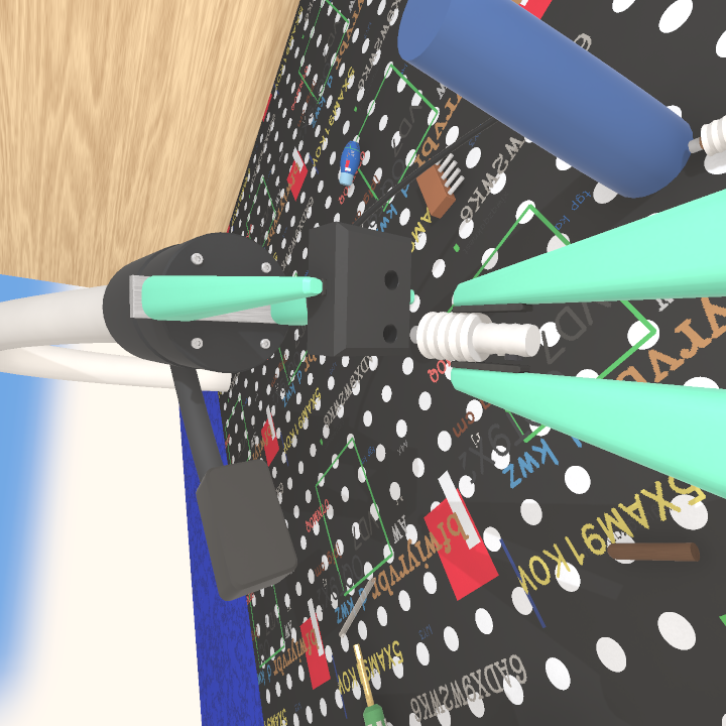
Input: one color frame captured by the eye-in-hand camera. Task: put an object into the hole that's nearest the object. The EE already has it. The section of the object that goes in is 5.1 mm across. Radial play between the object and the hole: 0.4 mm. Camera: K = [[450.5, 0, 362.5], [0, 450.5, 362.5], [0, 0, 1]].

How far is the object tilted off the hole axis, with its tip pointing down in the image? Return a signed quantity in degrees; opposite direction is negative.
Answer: -1.5
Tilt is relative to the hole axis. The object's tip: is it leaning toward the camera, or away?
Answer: toward
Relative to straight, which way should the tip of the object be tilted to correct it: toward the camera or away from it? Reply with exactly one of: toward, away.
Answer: away
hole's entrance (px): (390, 333)
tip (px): (415, 334)
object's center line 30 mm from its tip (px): (512, 339)
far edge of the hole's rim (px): (397, 333)
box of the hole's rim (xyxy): [383, 324, 397, 343]
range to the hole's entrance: 13.8 cm
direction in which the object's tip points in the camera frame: [-0.67, -0.09, 0.74]
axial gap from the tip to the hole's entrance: 11.6 mm
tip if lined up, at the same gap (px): (418, 334)
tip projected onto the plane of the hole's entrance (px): (387, 334)
